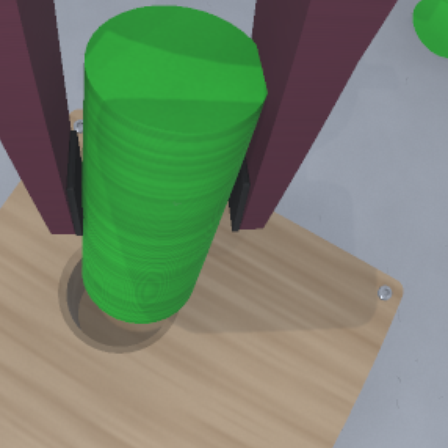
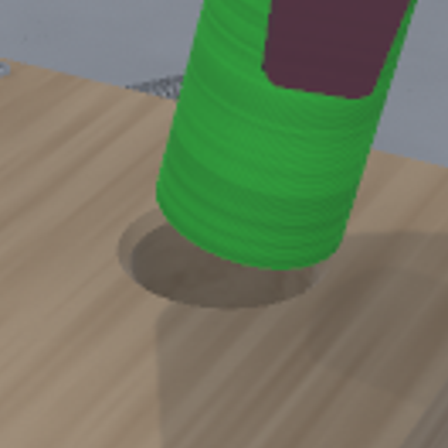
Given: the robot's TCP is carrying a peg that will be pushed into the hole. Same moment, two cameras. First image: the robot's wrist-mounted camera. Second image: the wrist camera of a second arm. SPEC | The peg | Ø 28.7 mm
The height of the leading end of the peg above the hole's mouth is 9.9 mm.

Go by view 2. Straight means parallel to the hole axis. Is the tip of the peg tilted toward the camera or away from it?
away
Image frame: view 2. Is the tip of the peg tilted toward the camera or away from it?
away
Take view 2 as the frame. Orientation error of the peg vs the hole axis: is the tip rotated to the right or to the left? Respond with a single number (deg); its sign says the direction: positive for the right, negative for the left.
-13
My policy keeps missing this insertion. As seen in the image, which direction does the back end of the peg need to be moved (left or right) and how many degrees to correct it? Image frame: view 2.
Left, 13 degrees
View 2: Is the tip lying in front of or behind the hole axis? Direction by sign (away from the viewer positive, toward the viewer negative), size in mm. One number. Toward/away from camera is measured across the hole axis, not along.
-5.0
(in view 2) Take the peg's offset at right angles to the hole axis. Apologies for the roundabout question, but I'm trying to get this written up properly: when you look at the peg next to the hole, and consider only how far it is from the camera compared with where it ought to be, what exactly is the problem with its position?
It's too close to the camera
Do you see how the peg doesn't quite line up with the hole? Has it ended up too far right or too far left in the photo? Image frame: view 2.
It's ended up too far right.
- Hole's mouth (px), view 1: (119, 291)
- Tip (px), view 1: (139, 270)
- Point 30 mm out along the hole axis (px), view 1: (113, 260)
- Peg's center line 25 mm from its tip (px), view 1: (149, 217)
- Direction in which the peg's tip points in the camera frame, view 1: [-0.09, 0.56, 0.82]
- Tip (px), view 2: (249, 208)
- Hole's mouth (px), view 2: (225, 249)
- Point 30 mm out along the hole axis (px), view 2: (227, 68)
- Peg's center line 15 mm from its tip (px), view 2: (274, 122)
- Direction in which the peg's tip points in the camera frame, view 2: [-0.22, 0.89, 0.41]
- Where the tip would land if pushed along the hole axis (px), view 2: (248, 267)
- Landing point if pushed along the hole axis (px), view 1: (139, 280)
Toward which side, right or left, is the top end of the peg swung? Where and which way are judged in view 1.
right
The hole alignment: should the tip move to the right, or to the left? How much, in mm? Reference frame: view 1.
5.3 mm left
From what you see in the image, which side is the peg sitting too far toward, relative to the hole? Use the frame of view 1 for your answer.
The right
